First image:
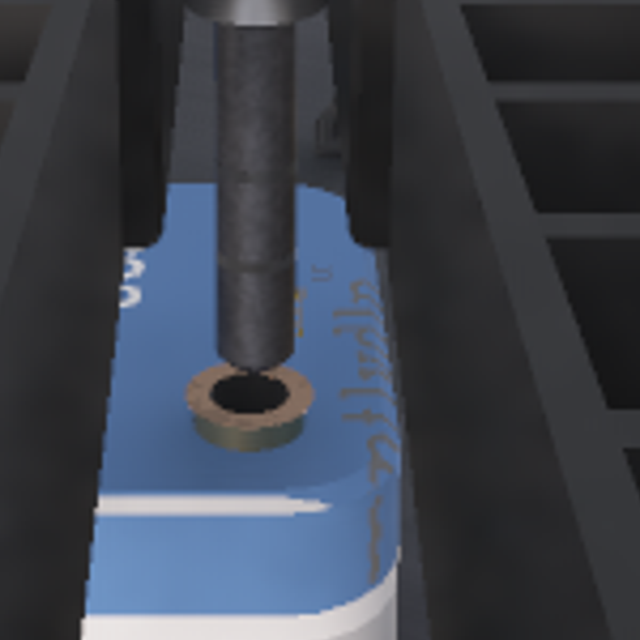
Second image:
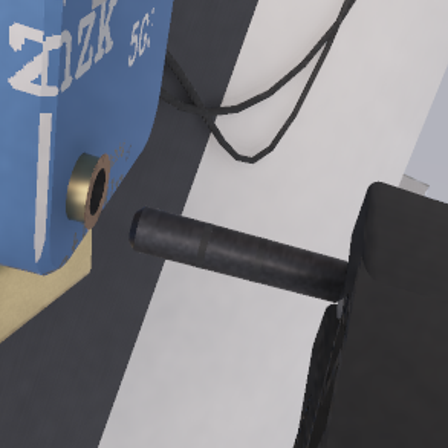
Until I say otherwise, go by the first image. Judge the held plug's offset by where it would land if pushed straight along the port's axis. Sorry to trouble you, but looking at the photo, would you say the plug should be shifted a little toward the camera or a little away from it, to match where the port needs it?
away
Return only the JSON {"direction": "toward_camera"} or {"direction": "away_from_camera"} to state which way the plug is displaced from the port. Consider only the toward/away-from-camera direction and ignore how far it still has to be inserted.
{"direction": "toward_camera"}
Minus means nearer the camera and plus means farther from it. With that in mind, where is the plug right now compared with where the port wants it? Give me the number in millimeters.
-5.7 mm
